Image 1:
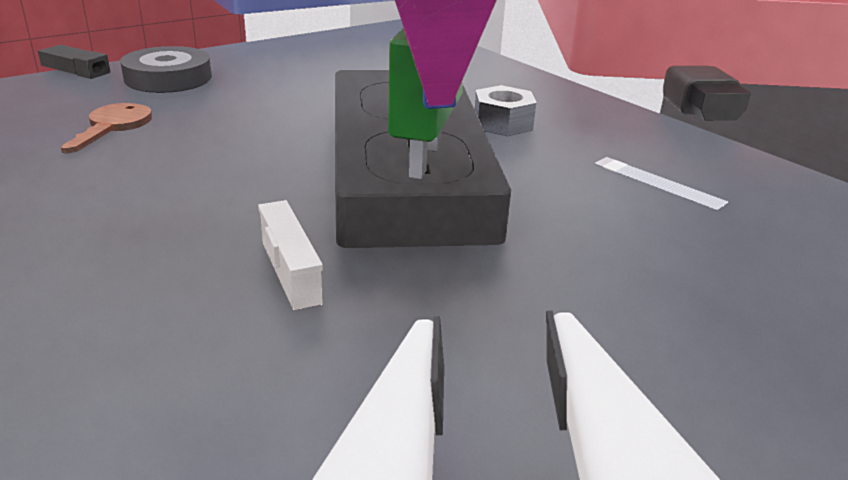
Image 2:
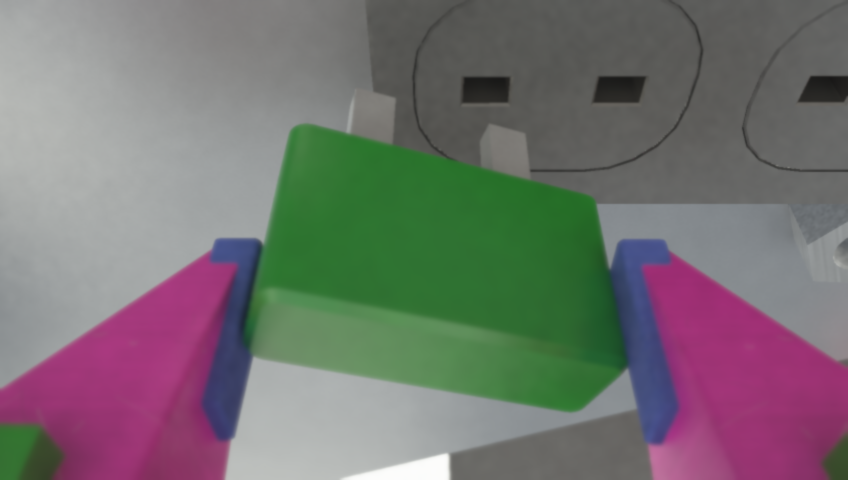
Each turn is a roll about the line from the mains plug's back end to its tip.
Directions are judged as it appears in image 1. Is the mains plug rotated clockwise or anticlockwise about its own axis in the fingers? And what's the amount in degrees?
19° clockwise

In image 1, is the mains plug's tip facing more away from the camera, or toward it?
away

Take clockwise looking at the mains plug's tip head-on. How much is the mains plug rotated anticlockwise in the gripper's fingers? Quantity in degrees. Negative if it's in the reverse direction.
+19

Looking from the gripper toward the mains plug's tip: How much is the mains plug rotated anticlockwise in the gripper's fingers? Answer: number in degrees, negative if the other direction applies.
-19

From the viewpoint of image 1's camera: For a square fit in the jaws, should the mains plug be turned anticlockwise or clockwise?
anticlockwise
